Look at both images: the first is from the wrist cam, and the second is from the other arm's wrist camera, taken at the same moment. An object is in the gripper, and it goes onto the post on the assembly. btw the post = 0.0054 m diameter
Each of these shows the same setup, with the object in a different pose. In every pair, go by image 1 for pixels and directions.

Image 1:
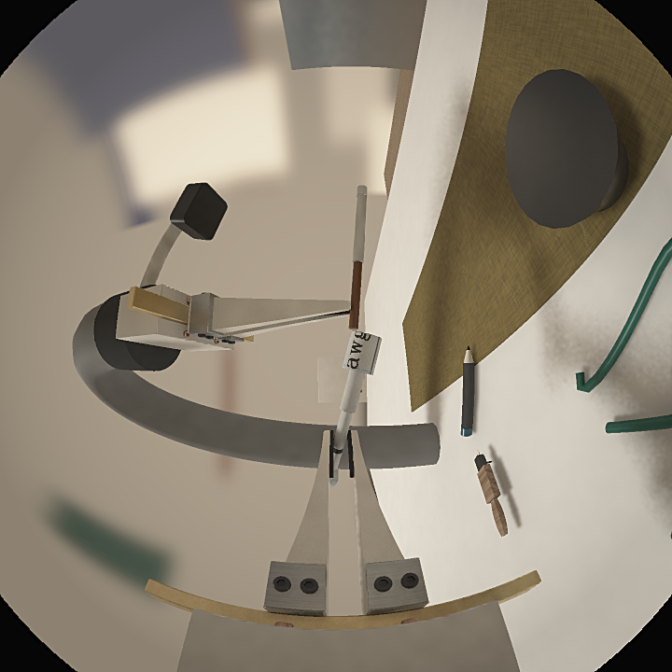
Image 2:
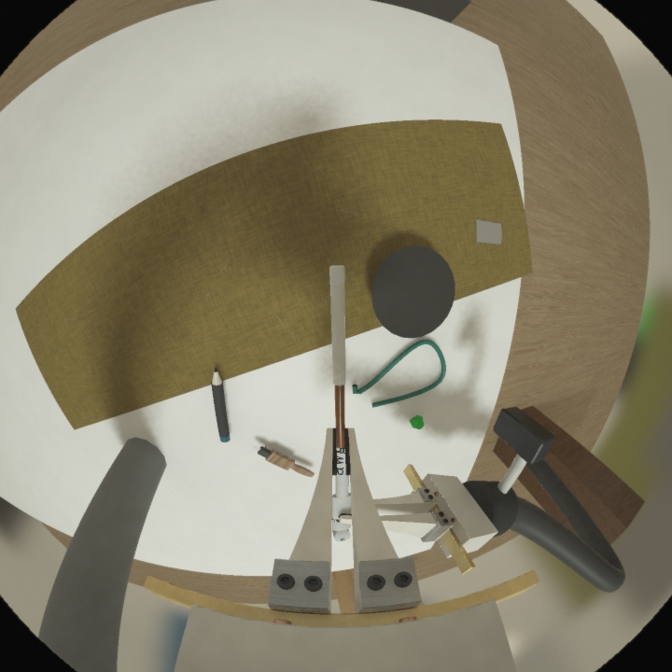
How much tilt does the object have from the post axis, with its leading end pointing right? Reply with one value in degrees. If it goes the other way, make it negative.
10
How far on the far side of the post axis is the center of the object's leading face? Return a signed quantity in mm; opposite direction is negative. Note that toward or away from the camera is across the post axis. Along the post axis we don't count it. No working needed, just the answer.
-2
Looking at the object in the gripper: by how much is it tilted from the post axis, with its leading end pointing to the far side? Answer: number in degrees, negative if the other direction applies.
-3
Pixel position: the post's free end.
(353, 328)

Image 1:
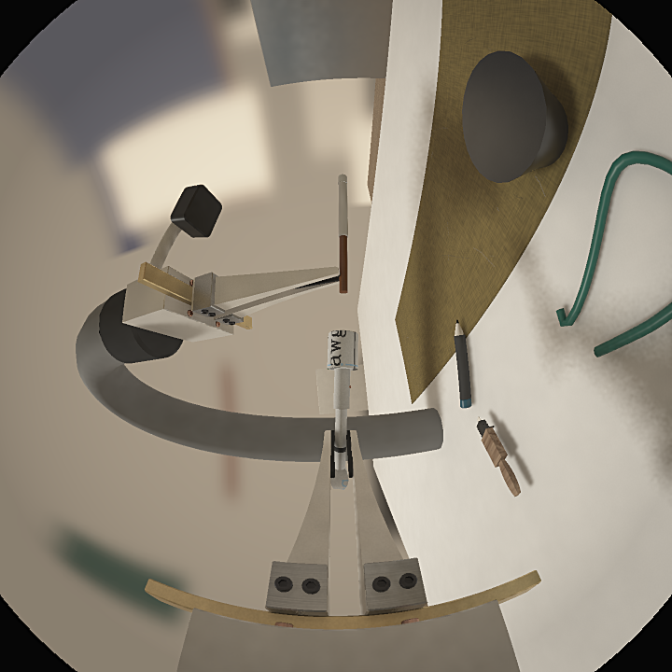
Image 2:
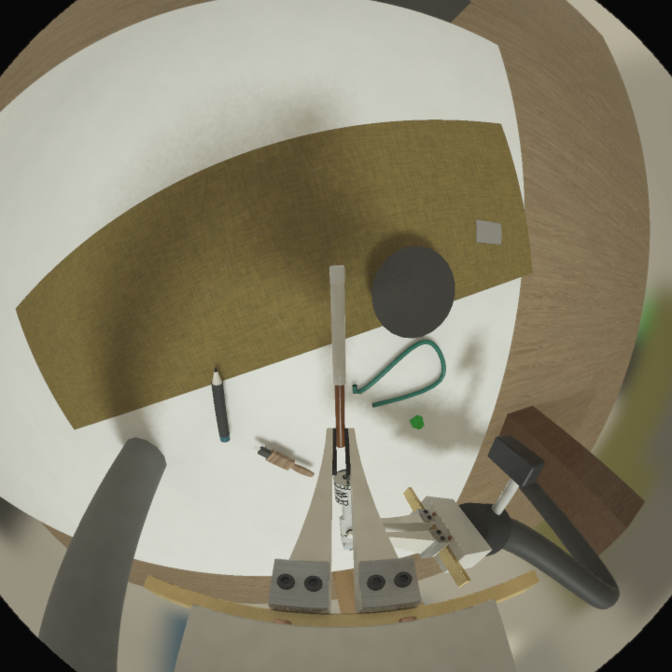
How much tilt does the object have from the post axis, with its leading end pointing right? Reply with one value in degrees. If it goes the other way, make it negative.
1
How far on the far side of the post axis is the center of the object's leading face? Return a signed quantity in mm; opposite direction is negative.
-4
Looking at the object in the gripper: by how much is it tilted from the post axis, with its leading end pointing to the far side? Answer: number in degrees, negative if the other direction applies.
2
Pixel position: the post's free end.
(343, 292)
